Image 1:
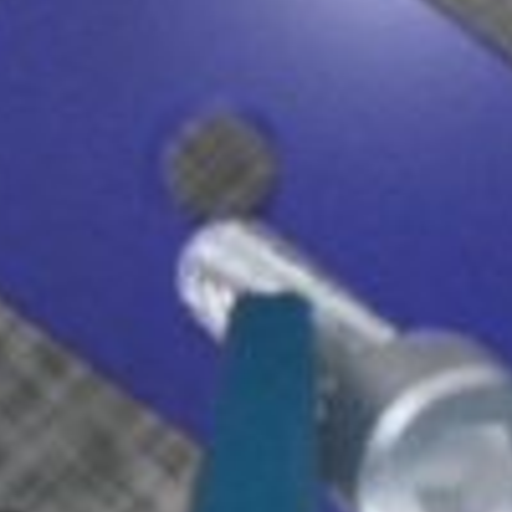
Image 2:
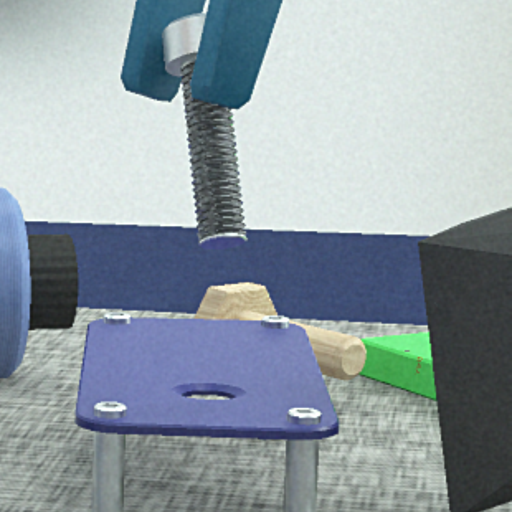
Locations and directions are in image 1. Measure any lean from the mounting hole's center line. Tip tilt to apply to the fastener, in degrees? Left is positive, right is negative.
-24°
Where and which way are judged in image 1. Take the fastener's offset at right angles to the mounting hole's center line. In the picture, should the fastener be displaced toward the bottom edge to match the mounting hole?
No
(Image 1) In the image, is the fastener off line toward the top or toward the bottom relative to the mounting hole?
Toward the bottom
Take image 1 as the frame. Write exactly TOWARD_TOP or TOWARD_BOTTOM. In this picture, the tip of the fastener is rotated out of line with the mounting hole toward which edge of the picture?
TOWARD_TOP
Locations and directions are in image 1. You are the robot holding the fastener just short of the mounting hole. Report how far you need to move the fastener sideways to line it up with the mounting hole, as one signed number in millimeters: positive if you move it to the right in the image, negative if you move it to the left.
-3.0 mm
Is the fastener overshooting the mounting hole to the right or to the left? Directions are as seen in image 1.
right
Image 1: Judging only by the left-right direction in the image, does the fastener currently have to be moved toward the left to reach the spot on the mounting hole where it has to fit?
Yes
